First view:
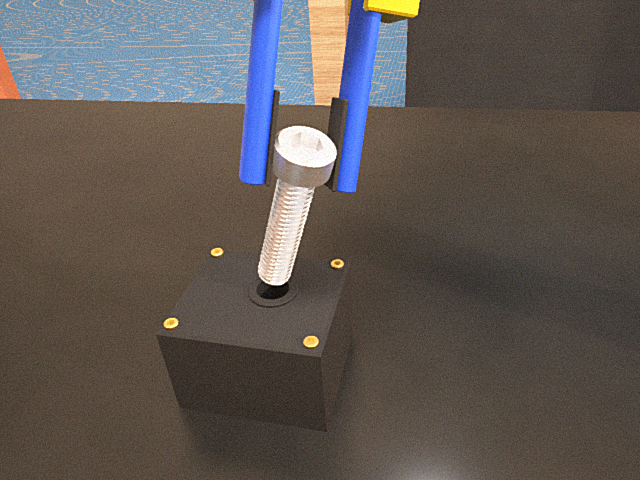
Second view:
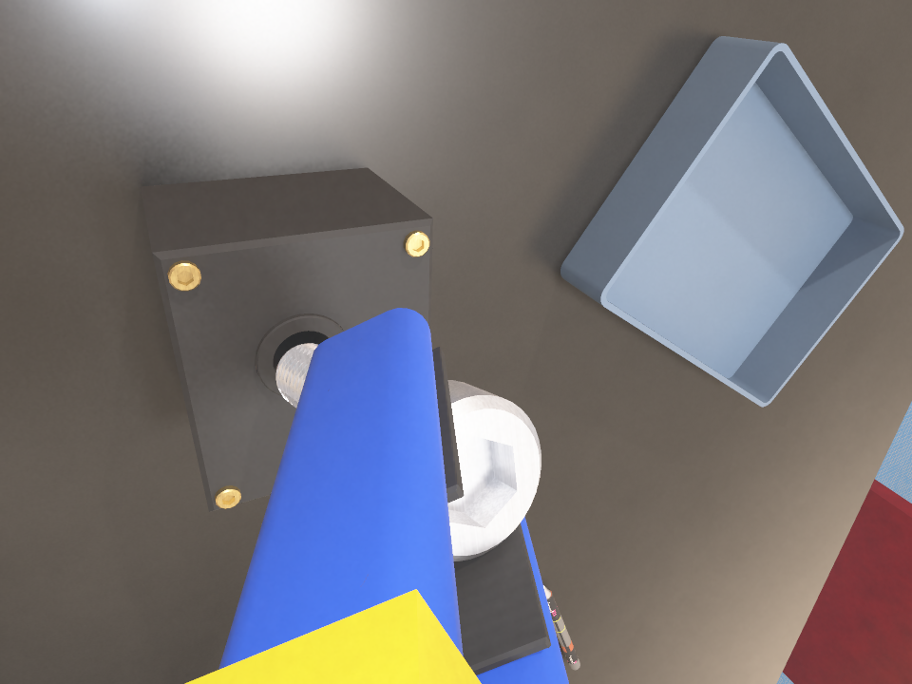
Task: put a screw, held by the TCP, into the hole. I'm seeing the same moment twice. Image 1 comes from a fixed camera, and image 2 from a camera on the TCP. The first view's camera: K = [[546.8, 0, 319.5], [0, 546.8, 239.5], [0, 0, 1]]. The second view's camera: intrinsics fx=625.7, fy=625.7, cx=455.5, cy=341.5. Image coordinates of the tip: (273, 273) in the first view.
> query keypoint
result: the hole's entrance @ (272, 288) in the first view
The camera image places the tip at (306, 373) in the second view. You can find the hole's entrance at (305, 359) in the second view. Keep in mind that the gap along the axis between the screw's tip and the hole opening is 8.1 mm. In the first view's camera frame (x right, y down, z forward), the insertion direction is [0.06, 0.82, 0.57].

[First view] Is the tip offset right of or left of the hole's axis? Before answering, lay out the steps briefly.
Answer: Tip at (273, 273), hole at (272, 288)
Gap along the axis ≈ 8.1 mm
Pushed straight in, it lands at (275, 286)
Its miss has a component of 2.8 px right
Scale that way ≈ 2.06 px/mm
Offset = 2.8 / 2.06 = 1.4 mm
=> right

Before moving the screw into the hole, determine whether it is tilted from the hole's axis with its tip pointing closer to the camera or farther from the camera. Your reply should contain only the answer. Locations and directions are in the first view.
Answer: farther

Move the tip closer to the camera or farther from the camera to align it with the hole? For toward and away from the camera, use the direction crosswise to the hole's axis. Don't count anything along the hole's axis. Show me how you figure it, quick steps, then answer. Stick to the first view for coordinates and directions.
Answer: The first view: tip at (273, 273), hole at (272, 288)
The second view: tip at (306, 373), hole at (305, 359)
Let g be the gap along the axis, d the offset away from the first view's camera, and s the offset to the right in the first view
s ≈ 1.4 mm
In the first view it looks 7.1 mm out along the axis: 0.77 g + 0.64 d = 7.1
In the second view it looks -1.4 mm across the axis (right is positive): -1.0 d - 0.08 s = -1.4
Solving: g = 8.2 mm, d = 1.3 mm
=> closer

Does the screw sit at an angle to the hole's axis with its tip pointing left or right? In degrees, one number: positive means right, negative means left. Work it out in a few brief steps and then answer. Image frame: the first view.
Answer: Tip at (273, 273)
50 mm back along its center line: (293, 196)
If it were straight, that would be at (261, 182)
The difference has a component of 29.0 px right
At about 2.37 px/mm, that's 29.0 / 2.37 = 12.2 mm
Its back end leans asin(12.2 / 50) = 14° that way, so its tip points left
=> -14
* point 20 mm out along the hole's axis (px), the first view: (268, 255)
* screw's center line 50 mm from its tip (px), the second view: (394, 429)
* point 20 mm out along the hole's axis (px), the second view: (326, 400)
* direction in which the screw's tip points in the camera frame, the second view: [-0.52, -0.16, 0.84]
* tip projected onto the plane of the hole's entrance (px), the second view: (298, 357)

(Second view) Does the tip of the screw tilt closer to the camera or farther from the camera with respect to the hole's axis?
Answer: farther

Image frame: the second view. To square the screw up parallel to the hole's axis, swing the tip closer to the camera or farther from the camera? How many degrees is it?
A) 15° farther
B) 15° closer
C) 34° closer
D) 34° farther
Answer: B

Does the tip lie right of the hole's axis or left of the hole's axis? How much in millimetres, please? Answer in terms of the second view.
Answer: left, 1.4 mm

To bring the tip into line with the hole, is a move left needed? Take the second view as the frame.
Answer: no
